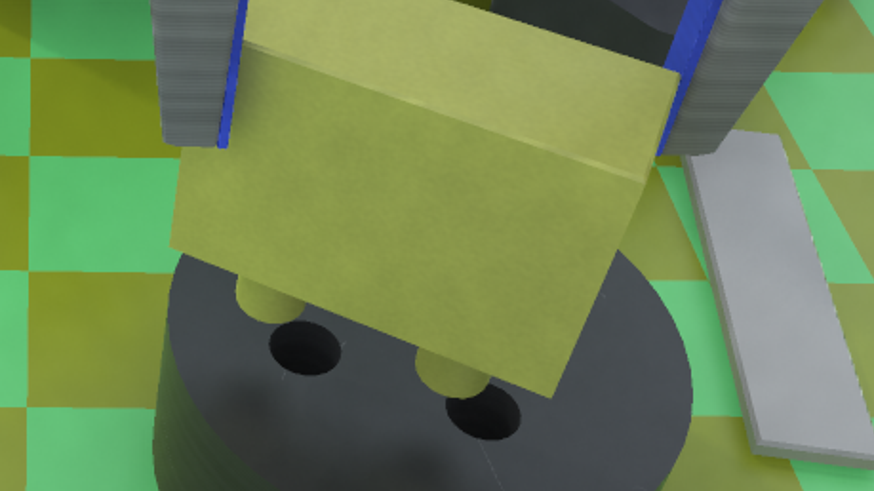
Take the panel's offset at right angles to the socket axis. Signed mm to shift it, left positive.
-5.4 mm
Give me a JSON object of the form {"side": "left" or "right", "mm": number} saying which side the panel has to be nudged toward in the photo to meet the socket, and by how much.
{"side": "right", "mm": 5.4}
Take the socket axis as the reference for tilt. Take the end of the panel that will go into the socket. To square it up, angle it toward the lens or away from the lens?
Toward the lens
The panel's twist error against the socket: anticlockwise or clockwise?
The twist error is clockwise.
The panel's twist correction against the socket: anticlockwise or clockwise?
The twist correction is anticlockwise.
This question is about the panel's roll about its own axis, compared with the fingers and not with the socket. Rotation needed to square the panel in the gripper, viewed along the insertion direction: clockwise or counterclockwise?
Counterclockwise
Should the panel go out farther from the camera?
Yes
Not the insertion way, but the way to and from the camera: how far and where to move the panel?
3.3 mm farther from the camera
